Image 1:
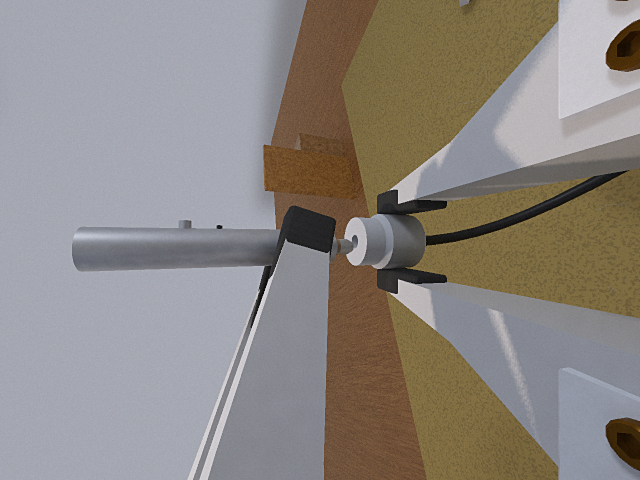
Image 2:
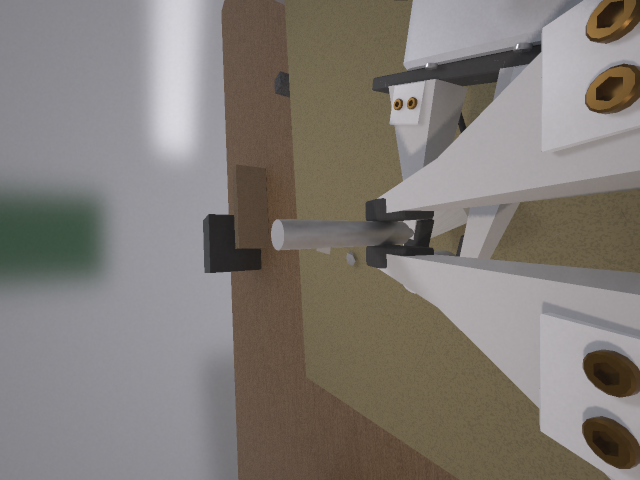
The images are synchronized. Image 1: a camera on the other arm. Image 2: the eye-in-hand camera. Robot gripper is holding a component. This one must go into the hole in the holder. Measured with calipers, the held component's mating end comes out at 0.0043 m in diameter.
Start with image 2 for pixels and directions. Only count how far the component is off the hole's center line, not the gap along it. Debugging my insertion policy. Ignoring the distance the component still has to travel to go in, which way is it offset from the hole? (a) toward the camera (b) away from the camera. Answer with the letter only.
a
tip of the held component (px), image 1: (351, 246)
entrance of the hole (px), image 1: (354, 241)
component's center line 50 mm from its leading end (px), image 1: (139, 248)
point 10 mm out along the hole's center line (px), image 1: (328, 241)
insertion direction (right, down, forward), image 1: [0.94, 0.00, 0.35]
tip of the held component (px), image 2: (411, 233)
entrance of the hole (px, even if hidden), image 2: (414, 274)
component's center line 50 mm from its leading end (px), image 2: (305, 234)
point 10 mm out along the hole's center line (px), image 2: (399, 276)
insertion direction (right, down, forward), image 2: [0.83, -0.02, 0.55]
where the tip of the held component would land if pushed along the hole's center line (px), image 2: (428, 232)
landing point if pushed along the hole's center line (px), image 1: (387, 246)
